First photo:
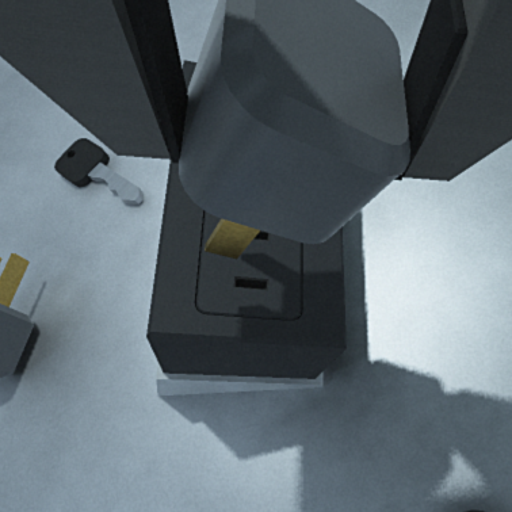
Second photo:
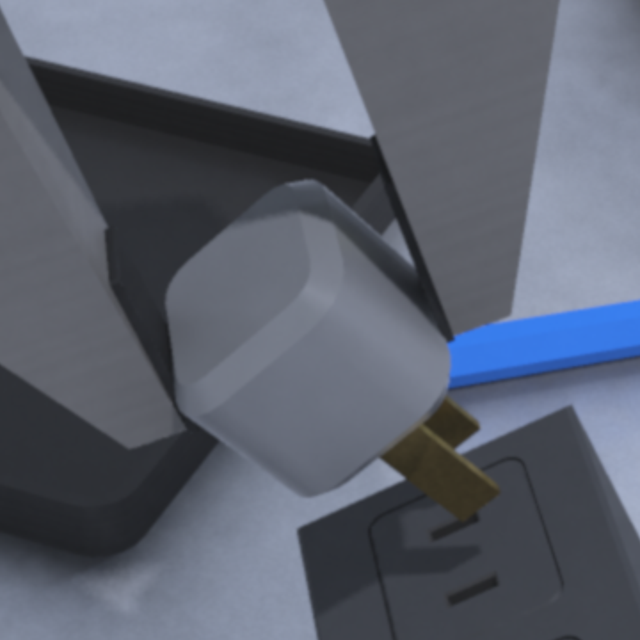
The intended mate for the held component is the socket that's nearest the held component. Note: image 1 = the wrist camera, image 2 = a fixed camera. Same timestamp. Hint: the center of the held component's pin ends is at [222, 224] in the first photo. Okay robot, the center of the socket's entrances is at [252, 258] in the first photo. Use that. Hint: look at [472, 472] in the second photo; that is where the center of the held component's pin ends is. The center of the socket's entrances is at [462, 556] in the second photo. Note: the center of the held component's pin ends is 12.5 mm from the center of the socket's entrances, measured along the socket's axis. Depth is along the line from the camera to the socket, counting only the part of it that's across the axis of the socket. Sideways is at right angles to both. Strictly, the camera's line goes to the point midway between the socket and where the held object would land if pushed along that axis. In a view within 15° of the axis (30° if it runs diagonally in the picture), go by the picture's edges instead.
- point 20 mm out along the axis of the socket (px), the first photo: [261, 206]
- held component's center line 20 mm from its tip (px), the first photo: [263, 162]
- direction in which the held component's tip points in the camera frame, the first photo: [-0.52, 0.31, 0.80]
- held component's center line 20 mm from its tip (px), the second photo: [366, 387]
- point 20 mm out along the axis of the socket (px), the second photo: [399, 455]
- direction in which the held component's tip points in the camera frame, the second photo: [0.59, 0.46, 0.66]
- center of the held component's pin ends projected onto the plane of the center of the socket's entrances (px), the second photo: [509, 535]
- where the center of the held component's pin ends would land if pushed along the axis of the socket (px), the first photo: [221, 255]

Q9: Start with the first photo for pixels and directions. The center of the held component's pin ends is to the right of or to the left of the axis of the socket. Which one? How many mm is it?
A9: 6.9 mm left

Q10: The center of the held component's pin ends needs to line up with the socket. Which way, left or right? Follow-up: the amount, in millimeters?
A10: 6.9 mm right
